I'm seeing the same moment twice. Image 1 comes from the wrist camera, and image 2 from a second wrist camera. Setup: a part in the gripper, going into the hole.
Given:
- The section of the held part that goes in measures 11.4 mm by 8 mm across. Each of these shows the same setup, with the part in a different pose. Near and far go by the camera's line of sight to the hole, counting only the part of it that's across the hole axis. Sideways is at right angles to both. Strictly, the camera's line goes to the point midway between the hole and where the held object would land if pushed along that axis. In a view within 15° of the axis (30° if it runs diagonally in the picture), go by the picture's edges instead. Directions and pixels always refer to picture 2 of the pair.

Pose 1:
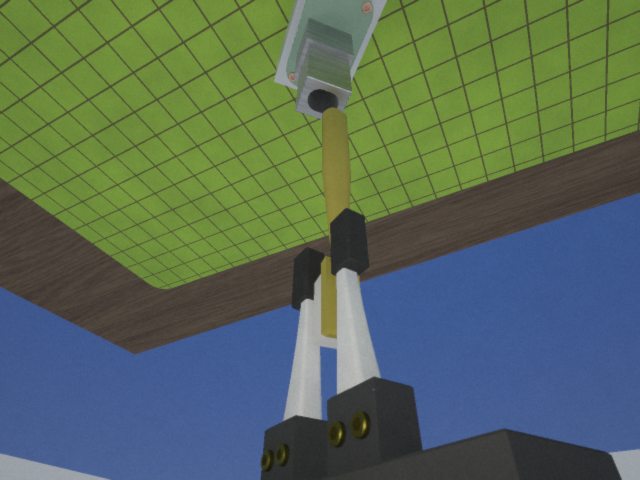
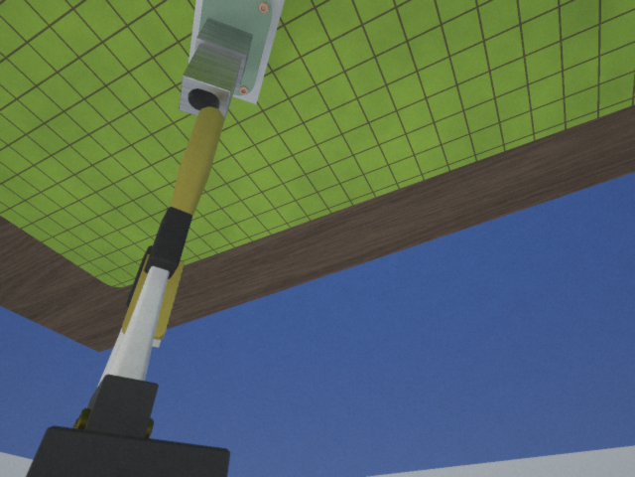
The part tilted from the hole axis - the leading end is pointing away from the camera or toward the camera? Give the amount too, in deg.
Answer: Toward, 2°
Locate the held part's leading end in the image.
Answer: (213,112)
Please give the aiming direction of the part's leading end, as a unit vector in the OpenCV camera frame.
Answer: [0.00, -0.76, 0.65]

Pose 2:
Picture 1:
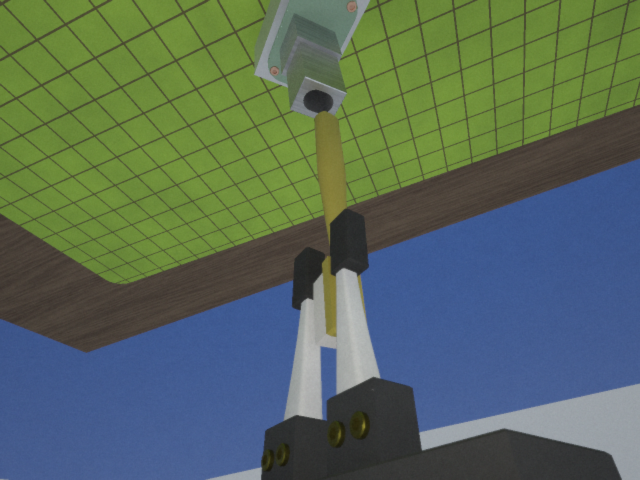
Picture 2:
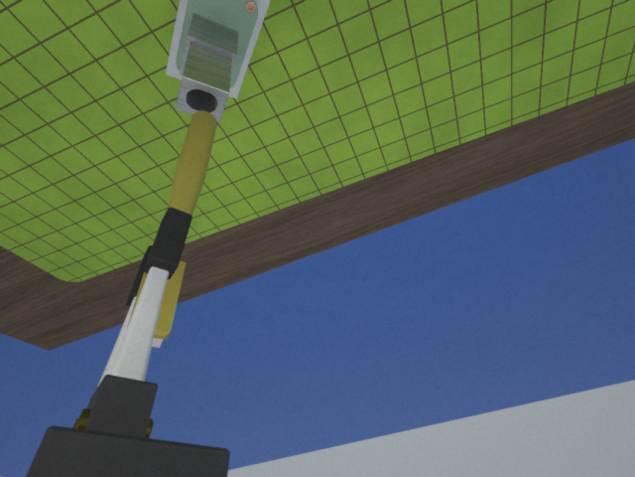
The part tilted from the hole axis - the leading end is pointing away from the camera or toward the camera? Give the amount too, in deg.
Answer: 0°
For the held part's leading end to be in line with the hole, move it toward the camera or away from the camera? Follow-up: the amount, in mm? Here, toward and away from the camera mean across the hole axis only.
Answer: Toward, 0.5 mm
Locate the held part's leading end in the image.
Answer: (206,115)
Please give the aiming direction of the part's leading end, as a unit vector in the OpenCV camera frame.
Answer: [-0.05, -0.75, 0.66]

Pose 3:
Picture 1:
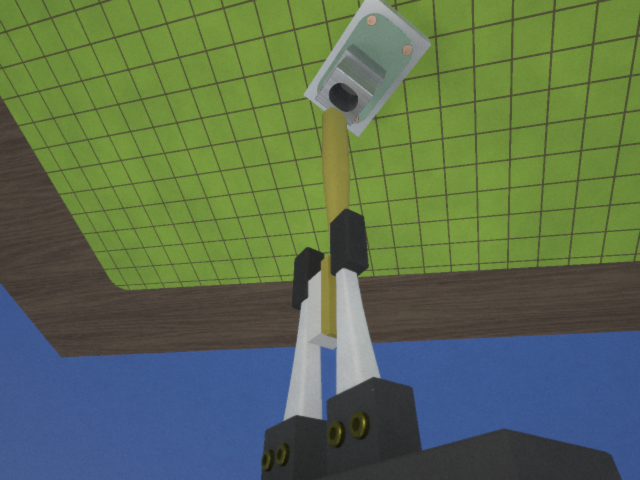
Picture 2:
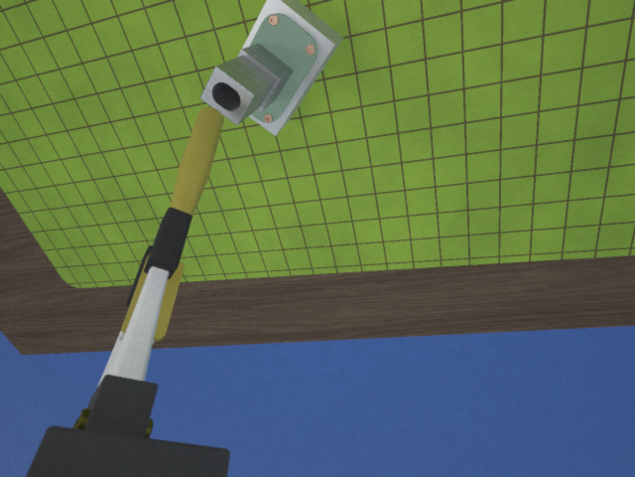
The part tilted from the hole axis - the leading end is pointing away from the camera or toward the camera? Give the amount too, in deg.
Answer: 0°
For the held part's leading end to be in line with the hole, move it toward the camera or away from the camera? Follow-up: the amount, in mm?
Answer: Toward, 4.5 mm
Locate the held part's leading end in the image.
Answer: (213,112)
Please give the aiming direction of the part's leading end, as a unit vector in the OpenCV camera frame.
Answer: [0.00, -0.76, 0.65]

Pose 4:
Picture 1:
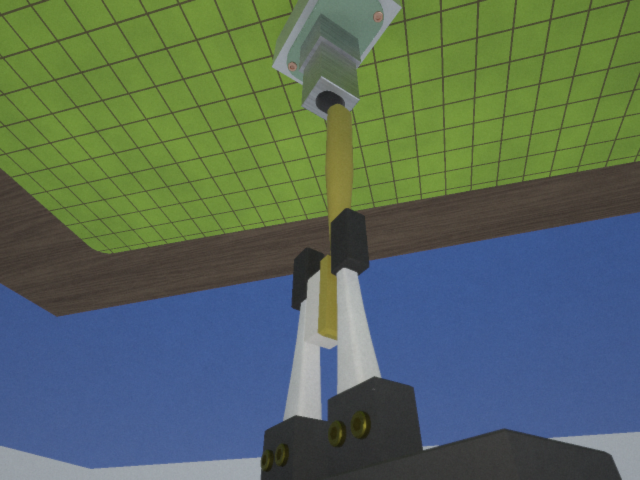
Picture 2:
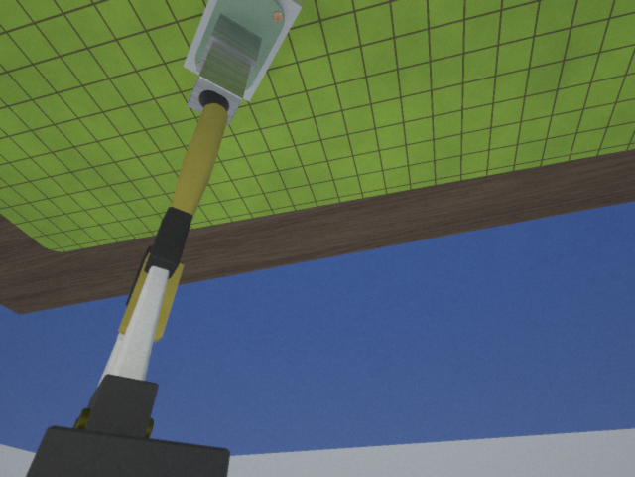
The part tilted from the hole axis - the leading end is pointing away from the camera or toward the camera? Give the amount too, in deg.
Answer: Toward, 2°
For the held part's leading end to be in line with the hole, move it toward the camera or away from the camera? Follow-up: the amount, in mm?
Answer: Away, 4.5 mm
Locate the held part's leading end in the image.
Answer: (217,108)
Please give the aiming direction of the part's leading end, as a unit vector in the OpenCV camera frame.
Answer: [0.03, -0.77, 0.63]
